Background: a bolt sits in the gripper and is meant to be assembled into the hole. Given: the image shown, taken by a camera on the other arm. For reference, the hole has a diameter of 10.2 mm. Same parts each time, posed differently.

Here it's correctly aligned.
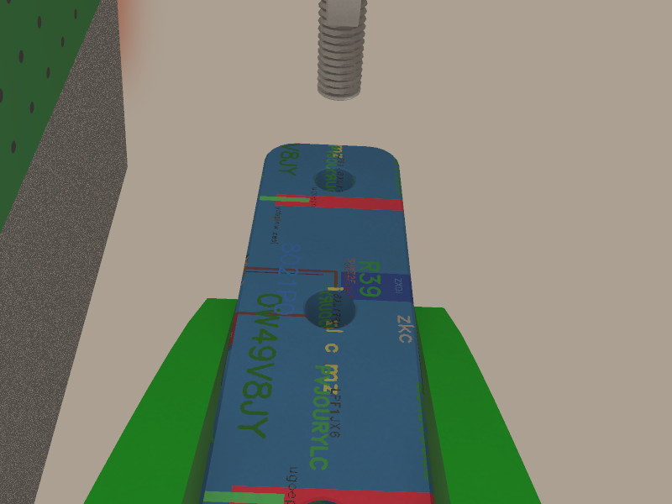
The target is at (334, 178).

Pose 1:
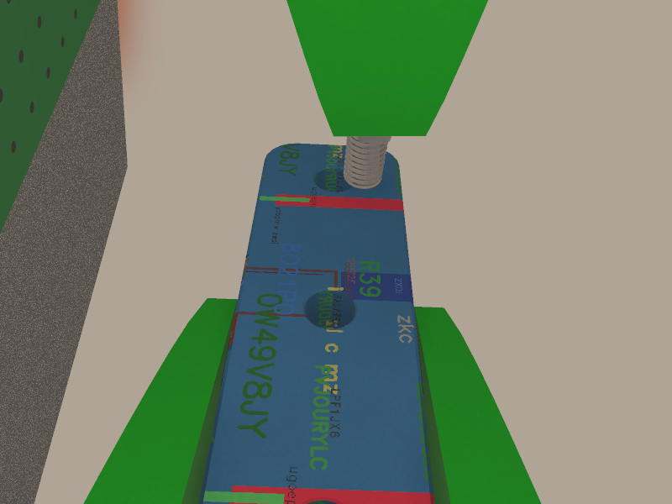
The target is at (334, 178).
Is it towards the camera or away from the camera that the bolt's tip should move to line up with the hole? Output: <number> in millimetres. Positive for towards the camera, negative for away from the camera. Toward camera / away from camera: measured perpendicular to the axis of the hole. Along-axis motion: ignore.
+1
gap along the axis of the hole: 1 mm

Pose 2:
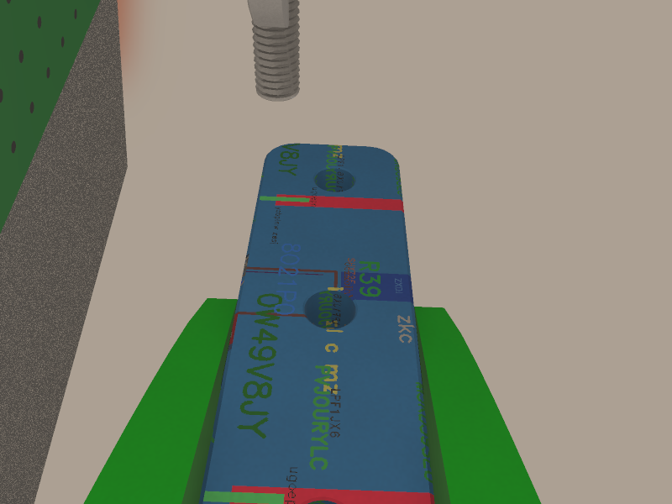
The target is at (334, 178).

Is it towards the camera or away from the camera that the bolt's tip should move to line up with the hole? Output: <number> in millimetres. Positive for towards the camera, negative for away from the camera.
0
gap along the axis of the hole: 23 mm

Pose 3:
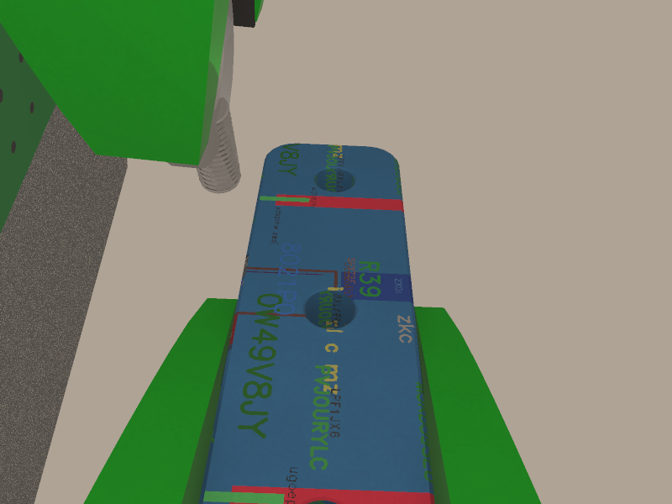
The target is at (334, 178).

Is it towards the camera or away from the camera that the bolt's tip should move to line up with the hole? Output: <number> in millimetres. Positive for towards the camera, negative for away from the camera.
-3
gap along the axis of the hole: 3 mm
